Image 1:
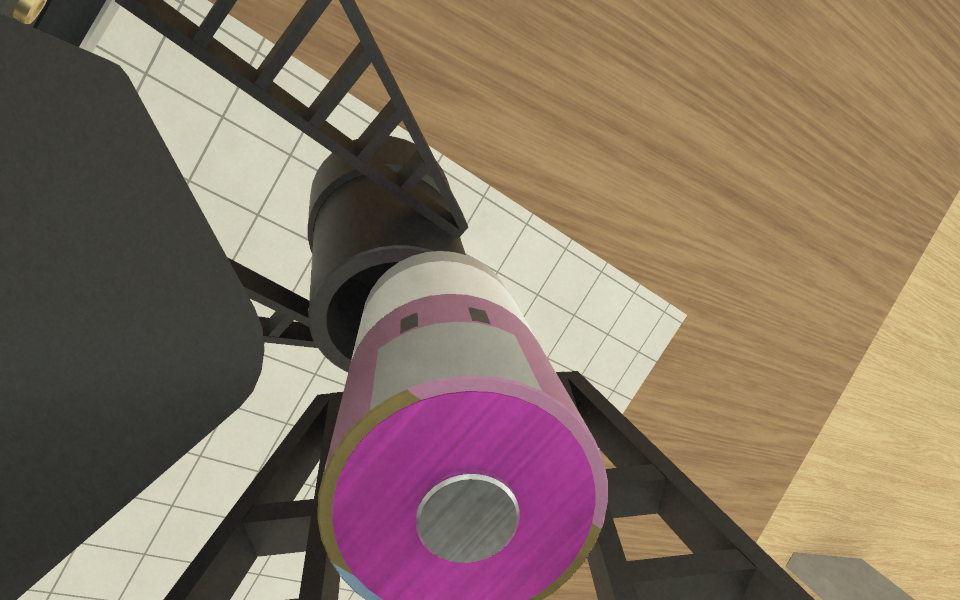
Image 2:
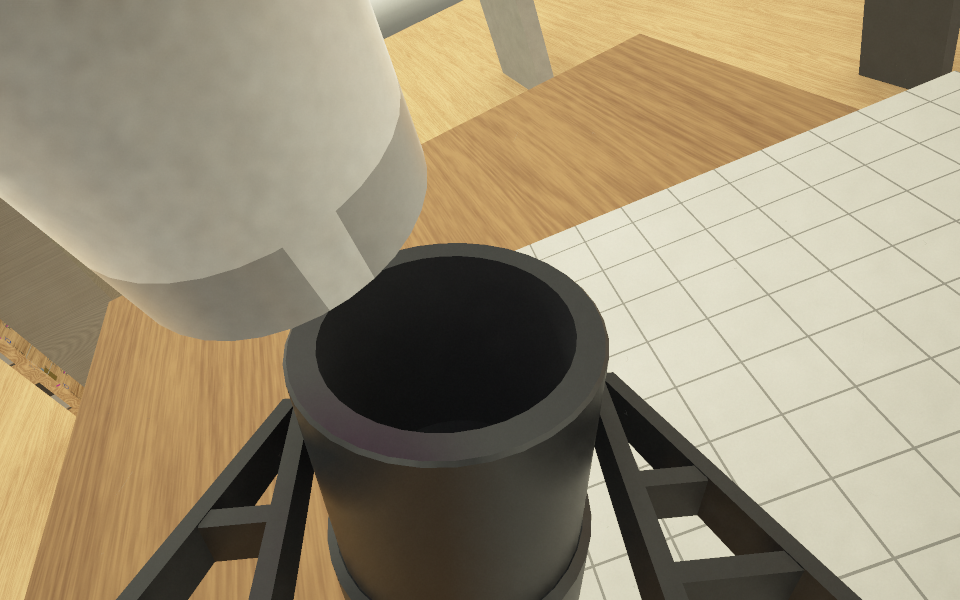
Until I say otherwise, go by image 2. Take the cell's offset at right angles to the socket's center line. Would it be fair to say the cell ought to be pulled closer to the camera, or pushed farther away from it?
pushed

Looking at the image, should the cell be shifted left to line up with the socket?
No

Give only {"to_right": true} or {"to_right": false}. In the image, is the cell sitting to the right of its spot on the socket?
{"to_right": false}

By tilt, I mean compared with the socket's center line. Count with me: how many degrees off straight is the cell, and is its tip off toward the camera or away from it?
15 degrees, away from the camera.

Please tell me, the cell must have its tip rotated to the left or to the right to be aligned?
To the left.

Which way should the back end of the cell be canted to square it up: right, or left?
It should be canted right.
